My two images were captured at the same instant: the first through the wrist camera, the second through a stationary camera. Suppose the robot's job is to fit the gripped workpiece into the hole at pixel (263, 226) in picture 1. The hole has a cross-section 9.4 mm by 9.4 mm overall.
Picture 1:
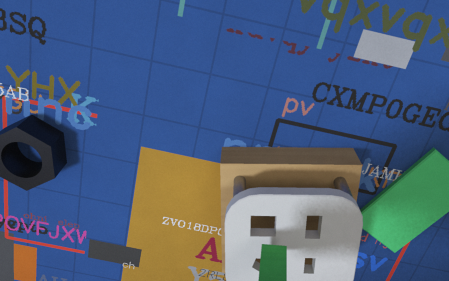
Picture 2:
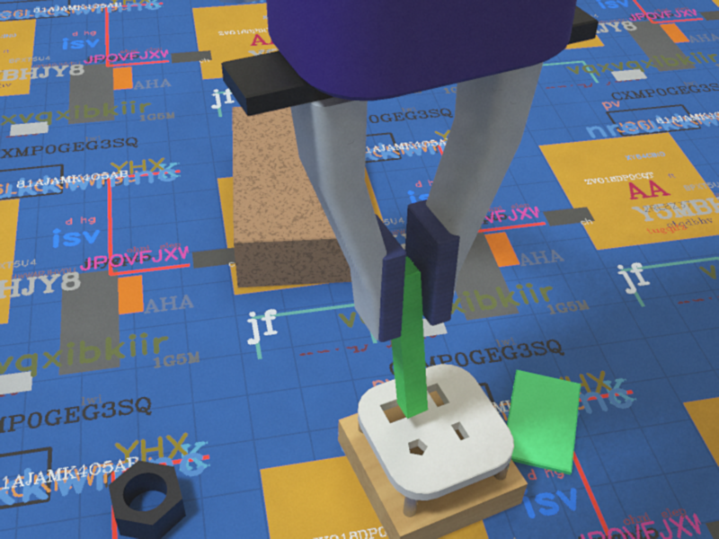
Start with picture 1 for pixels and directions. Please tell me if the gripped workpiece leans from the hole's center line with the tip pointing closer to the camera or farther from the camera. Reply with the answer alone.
Farther

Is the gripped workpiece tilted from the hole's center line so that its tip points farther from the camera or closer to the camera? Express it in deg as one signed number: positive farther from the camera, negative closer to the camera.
5

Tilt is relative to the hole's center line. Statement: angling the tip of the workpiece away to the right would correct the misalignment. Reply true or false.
false

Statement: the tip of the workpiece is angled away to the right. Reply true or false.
true

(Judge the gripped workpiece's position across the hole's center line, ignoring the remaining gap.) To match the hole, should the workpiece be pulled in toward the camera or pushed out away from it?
Pulled in

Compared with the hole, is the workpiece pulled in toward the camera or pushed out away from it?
Pushed out

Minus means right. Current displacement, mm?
-3 mm
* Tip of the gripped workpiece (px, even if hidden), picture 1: (273, 254)
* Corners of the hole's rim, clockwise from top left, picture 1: (250, 216), (276, 216), (275, 236), (250, 236)
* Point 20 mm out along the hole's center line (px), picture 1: (266, 264)
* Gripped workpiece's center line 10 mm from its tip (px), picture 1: (272, 272)
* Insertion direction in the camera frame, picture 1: [0.04, -0.44, 0.90]
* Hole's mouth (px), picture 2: (395, 410)
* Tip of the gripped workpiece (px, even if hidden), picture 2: (412, 406)
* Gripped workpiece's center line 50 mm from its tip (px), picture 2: (405, 317)
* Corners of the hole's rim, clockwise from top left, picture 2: (379, 405), (400, 397), (411, 415), (390, 423)
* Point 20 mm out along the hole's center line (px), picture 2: (399, 378)
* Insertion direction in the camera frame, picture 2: [-0.04, 0.70, 0.71]
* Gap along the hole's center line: 8 mm
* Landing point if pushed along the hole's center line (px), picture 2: (410, 419)
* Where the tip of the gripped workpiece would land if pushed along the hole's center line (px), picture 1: (272, 240)
